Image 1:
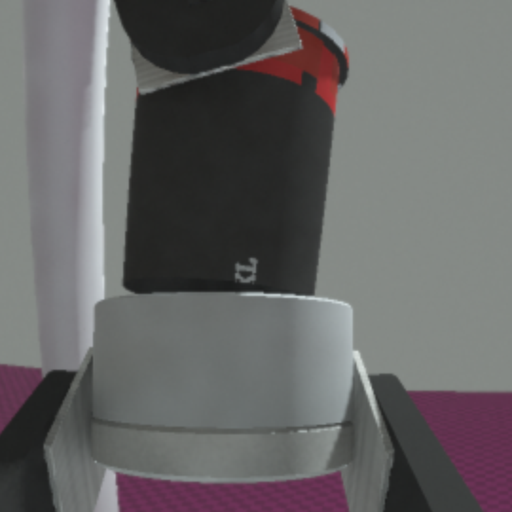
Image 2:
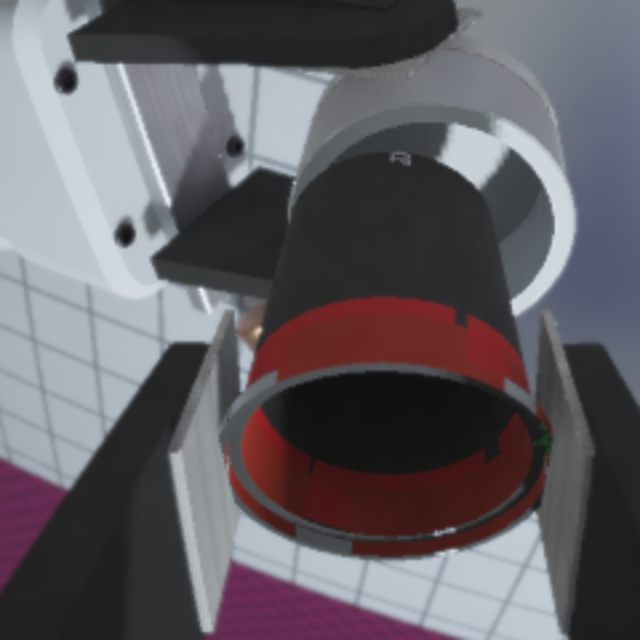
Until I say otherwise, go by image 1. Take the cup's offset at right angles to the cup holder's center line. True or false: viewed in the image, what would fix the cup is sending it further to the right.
True
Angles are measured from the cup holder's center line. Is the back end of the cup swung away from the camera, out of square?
Yes
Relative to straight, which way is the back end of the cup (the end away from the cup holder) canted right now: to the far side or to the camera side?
Far side
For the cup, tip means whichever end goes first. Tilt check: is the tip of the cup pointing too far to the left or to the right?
left
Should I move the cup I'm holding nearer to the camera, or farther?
I should move it farther.
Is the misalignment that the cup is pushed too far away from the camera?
No
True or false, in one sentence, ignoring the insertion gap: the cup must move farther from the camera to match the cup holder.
True, it must move farther from the camera.
